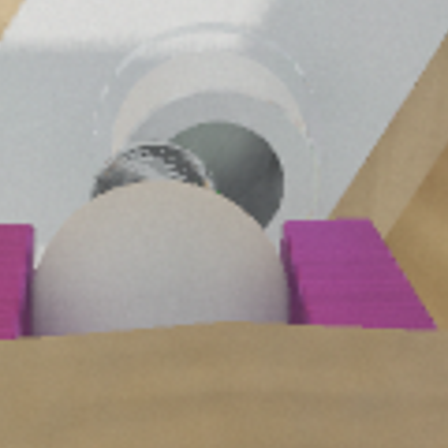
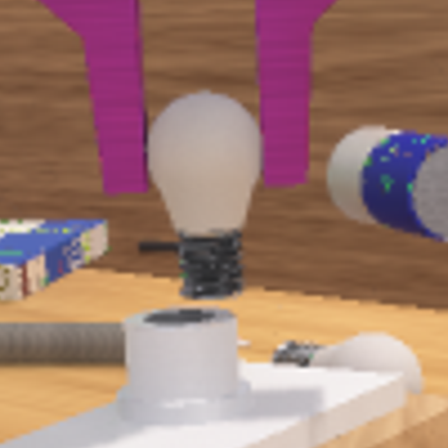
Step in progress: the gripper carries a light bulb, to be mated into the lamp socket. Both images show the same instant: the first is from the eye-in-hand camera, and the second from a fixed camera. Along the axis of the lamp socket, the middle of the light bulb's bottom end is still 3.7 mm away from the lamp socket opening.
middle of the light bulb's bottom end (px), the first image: [154, 198]
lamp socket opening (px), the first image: [216, 186]
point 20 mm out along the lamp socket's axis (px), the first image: [230, 268]
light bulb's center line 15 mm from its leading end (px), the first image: [157, 260]
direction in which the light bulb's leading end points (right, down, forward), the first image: [0.02, -0.18, 0.98]
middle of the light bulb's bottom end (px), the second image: [212, 294]
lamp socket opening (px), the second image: [179, 316]
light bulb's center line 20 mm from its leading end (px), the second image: [206, 180]
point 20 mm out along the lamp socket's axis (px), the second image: [173, 203]
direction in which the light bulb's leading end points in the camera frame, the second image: [0.06, 0.97, 0.23]
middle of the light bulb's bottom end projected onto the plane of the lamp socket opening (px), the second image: [214, 315]
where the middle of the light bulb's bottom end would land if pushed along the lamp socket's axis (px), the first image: [153, 184]
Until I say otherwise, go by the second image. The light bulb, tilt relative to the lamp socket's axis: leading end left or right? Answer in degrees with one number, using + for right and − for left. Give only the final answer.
0
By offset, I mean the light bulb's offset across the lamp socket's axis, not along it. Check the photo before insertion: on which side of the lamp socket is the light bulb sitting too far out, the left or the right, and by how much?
The right, 6 mm
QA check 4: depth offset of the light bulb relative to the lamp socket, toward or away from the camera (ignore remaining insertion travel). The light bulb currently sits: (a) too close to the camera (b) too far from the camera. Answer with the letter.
a
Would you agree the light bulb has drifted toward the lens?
Yes
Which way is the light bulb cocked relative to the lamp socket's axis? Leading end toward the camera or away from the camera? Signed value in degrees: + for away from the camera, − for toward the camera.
0
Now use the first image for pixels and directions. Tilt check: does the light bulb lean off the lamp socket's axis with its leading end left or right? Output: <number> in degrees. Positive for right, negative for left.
0
